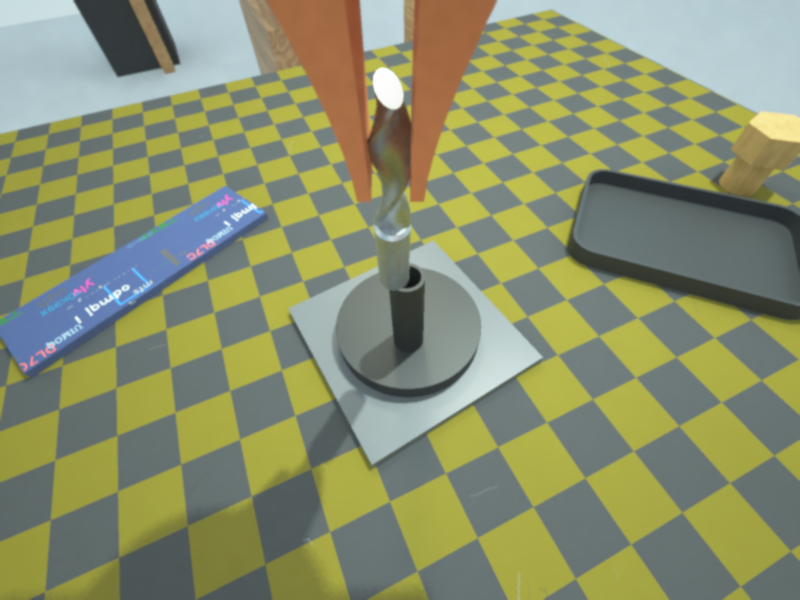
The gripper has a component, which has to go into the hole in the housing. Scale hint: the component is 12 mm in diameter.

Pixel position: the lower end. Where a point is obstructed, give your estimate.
(394, 278)
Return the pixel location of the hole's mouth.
(406, 276)
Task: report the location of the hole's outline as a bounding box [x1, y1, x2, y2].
[391, 265, 421, 288]
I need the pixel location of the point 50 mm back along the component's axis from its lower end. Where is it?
(391, 201)
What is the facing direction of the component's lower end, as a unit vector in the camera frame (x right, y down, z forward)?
[0.00, 0.39, 0.92]
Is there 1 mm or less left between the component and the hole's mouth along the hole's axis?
no
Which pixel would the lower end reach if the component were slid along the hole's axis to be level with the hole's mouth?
(394, 290)
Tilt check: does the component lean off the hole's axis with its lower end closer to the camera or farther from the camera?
farther
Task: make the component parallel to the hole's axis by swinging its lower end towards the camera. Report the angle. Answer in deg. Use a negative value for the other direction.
13
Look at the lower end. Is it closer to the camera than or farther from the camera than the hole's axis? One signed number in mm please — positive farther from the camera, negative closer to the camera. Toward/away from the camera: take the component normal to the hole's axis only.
-7
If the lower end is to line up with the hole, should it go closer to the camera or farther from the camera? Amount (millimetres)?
farther, 7 mm
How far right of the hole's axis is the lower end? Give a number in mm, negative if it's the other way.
-5
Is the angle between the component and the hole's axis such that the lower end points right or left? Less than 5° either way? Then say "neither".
neither
